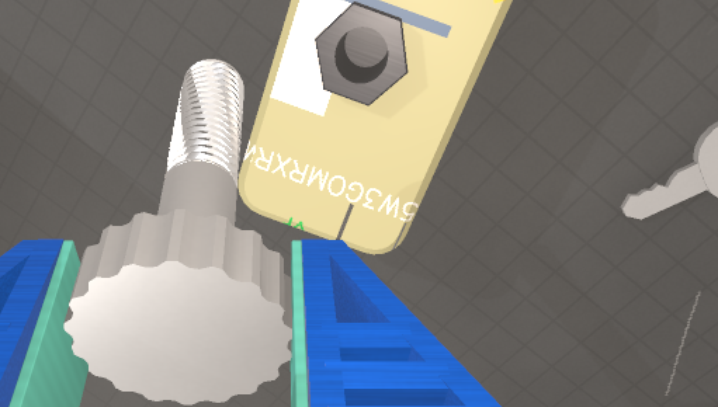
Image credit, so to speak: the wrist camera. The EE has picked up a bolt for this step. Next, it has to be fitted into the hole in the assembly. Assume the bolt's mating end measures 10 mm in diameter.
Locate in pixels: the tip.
(213, 86)

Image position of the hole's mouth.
(361, 55)

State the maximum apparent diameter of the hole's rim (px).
57

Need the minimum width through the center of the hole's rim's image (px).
53

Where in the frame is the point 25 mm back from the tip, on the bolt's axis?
(201, 181)

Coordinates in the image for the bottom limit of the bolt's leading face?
(215, 112)

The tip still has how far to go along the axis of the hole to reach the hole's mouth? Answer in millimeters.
Unclear when looking along the axis: roughly 22 to 37 mm. A look from the side would help.

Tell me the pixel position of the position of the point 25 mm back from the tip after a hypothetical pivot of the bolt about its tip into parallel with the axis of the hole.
(164, 113)

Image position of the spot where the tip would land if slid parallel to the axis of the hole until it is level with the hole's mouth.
(253, 64)

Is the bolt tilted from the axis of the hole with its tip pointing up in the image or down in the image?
Up

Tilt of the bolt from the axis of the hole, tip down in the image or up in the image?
Up

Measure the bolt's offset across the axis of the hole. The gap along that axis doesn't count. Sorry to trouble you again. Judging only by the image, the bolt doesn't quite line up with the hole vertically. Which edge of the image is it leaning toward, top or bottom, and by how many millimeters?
Bottom, 2.0 mm

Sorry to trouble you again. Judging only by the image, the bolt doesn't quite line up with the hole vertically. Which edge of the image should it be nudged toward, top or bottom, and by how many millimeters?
Top, 2.0 mm

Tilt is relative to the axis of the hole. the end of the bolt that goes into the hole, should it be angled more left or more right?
right

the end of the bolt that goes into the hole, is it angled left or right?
left

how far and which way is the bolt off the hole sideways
22.2 mm left

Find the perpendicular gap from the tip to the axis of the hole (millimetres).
22.3
